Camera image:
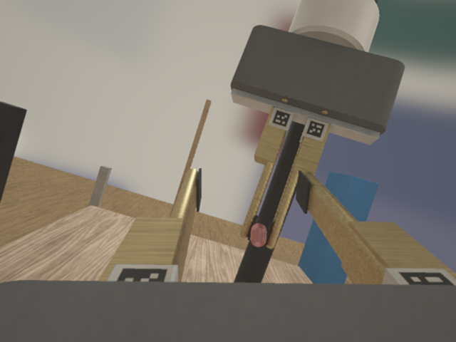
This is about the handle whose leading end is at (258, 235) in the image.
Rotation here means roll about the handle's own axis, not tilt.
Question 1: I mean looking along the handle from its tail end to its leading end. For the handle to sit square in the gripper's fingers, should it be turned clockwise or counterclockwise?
counterclockwise
